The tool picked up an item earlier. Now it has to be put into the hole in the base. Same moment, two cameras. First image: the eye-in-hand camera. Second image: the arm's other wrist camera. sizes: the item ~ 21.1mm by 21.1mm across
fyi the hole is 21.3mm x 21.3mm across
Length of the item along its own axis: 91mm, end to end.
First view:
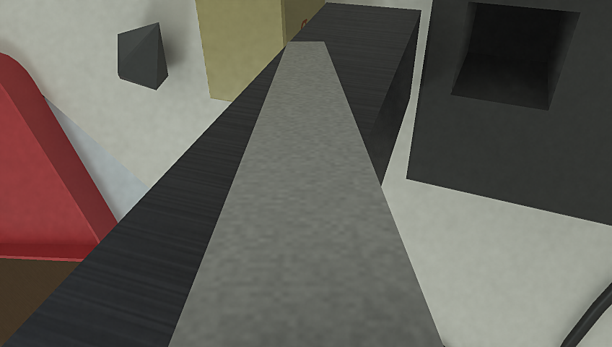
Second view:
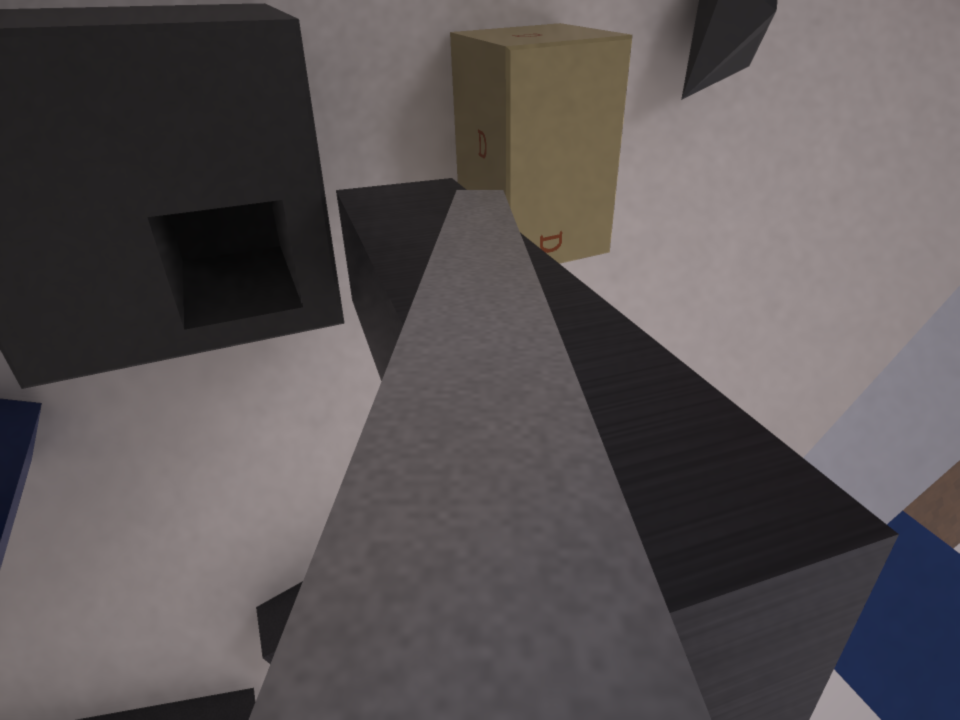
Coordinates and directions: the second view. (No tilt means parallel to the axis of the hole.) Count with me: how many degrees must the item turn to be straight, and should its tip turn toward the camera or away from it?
4.7 degrees, toward the camera.
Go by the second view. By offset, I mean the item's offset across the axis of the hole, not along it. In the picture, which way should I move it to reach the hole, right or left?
left
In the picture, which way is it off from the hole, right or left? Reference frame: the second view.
right
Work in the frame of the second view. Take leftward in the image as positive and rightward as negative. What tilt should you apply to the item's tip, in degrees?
3.4°
